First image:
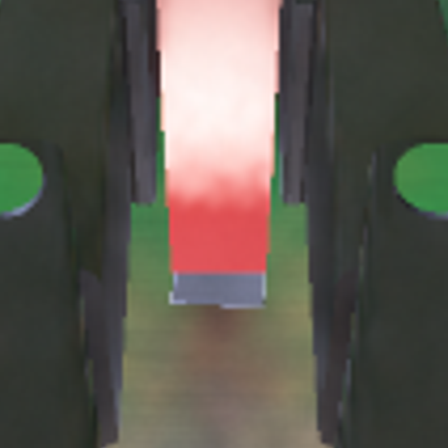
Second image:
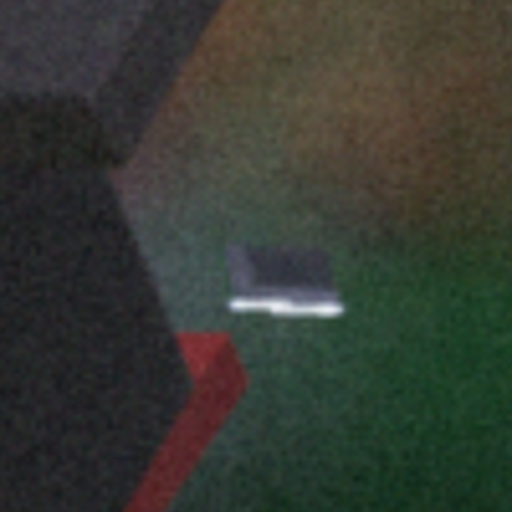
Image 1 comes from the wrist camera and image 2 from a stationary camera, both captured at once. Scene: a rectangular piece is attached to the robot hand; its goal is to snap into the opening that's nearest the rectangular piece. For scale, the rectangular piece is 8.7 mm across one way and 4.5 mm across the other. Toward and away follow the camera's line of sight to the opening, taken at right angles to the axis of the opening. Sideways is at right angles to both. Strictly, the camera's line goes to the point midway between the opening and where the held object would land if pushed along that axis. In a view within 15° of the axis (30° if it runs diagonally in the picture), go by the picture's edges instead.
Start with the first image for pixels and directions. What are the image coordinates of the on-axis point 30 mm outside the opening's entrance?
x=218, y=201
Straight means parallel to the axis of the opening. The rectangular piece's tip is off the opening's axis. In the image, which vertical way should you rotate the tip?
Up
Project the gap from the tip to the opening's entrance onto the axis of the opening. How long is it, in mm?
12.9 mm
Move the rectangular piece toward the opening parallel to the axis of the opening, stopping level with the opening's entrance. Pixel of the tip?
x=218, y=282
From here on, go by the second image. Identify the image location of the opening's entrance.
x=279, y=277
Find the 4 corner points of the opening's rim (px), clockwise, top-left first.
x=220, y=245, x=325, y=250, x=338, y=309, x=233, y=303
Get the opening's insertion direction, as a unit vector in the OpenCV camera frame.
[0.44, -0.44, 0.78]
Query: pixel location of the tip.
x=187, y=356
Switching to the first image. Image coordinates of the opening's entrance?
x=218, y=281
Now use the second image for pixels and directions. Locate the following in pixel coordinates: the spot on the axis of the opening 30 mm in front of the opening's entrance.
x=61, y=467
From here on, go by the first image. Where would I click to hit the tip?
x=218, y=251
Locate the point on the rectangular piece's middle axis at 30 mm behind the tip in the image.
x=218, y=72
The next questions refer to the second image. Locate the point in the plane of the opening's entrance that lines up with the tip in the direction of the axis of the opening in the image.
x=279, y=277
